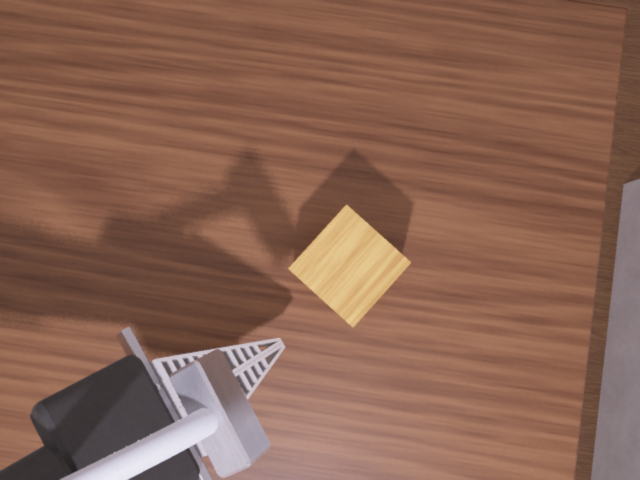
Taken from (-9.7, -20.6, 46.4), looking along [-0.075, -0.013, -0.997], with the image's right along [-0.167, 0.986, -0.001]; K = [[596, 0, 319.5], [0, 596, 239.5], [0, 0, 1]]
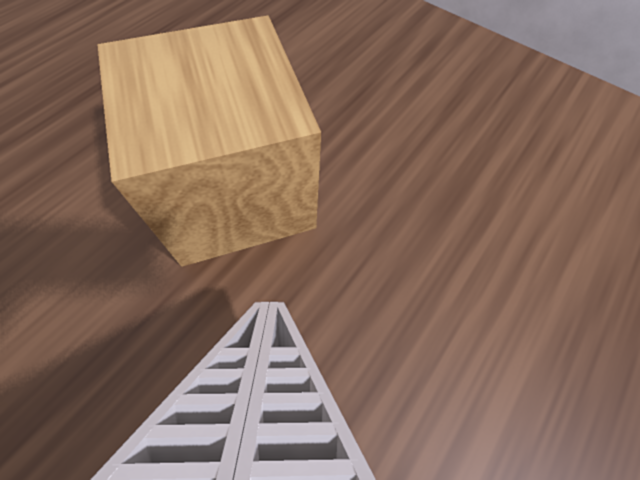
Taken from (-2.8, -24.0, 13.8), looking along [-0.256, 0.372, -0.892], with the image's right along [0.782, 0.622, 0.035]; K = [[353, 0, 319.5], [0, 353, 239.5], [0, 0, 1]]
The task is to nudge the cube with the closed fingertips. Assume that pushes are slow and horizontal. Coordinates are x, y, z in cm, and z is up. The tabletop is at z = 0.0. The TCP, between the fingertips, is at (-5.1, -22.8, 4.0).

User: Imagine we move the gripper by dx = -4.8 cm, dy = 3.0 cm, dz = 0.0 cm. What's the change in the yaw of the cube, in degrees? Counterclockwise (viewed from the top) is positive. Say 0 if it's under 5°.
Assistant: 0

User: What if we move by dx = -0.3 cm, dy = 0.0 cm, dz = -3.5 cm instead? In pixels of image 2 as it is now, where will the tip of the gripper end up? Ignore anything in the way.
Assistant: (273, 340)

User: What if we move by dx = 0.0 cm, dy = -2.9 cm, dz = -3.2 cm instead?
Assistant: (219, 415)

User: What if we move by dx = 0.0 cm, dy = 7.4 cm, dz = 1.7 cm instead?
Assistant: (425, 124)

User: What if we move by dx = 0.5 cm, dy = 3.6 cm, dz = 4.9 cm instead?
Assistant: (398, 128)
